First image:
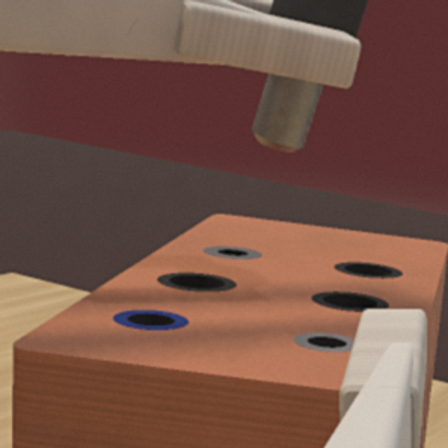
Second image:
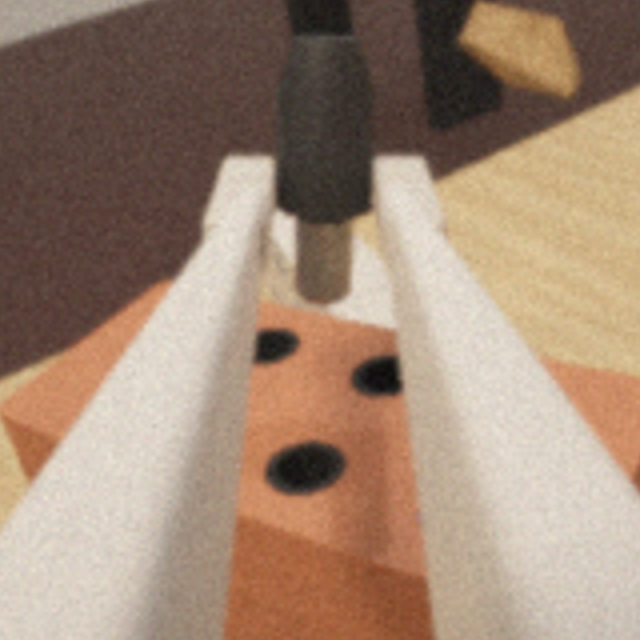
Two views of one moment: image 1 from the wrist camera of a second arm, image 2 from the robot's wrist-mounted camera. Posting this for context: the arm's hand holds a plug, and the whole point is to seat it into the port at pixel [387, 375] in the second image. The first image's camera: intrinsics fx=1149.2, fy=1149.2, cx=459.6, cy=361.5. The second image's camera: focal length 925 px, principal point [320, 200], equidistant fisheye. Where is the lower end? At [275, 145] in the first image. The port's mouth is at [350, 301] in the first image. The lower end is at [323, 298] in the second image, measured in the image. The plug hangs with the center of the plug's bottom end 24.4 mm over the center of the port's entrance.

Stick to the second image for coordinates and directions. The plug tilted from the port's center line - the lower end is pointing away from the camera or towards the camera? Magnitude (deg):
towards, 10°
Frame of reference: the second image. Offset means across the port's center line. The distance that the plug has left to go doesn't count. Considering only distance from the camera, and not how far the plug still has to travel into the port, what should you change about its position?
Move it farther from the camera
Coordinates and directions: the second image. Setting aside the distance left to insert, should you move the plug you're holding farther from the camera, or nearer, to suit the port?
Farther
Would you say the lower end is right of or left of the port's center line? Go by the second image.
left
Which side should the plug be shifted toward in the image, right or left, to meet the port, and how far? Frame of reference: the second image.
Right, 8.2 mm
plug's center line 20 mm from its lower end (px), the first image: [313, 25]
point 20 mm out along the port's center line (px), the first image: [361, 183]
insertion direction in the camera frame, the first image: [-0.12, 0.95, 0.28]
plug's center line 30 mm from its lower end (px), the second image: [326, 97]
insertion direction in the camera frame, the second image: [0.15, 0.90, 0.41]
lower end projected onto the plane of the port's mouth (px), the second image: [345, 425]
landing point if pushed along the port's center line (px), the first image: [264, 291]
